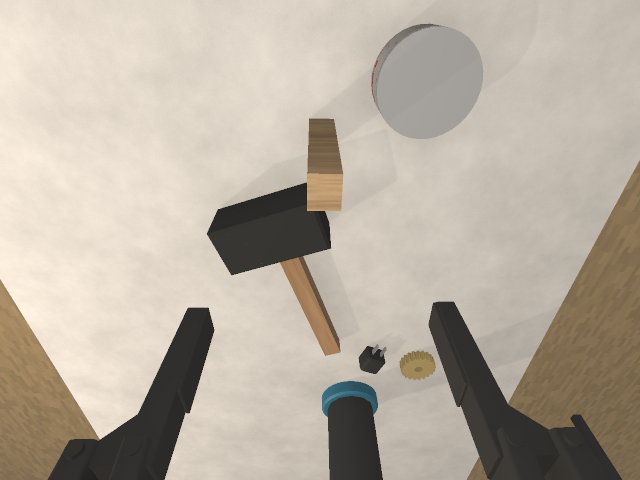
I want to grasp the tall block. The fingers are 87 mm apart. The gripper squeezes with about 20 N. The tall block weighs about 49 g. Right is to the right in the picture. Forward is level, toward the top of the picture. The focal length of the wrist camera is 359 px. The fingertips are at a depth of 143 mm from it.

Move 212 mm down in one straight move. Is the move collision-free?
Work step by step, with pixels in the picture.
Path of the gripper's tip: [321, 316] to [317, 140]
Height above the table: 242 mm to 30 mm
Nothing is in the way.
Answer: Yes.

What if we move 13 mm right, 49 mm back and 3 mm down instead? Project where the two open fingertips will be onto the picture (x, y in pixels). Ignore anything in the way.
[258, 386] and [438, 382]

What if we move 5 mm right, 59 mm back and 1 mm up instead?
[242, 406] and [420, 401]
